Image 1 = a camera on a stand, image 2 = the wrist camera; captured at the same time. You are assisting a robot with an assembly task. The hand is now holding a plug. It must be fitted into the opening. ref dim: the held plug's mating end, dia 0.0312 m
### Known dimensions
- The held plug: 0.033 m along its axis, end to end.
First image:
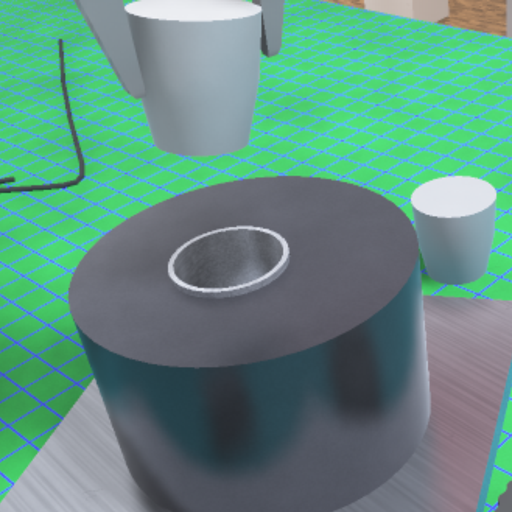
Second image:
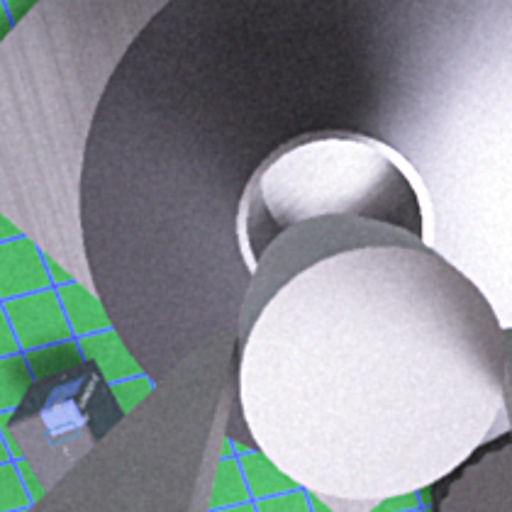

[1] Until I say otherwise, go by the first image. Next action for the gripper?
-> Tilt the plug's rear end 9° left and 6° closer to the camera, pivoting on its leading end. Shift the plug 1.1 mm closer to the camera. Then slide it straight in.
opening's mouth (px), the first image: x=228, y=257
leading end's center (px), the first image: x=201, y=141
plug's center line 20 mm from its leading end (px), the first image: x=197, y=63
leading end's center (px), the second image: x=332, y=293
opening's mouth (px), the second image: x=335, y=228
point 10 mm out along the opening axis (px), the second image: x=334, y=246
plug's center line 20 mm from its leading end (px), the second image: x=357, y=340
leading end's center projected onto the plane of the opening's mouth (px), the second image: x=336, y=222
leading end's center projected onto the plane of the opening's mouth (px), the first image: x=227, y=255
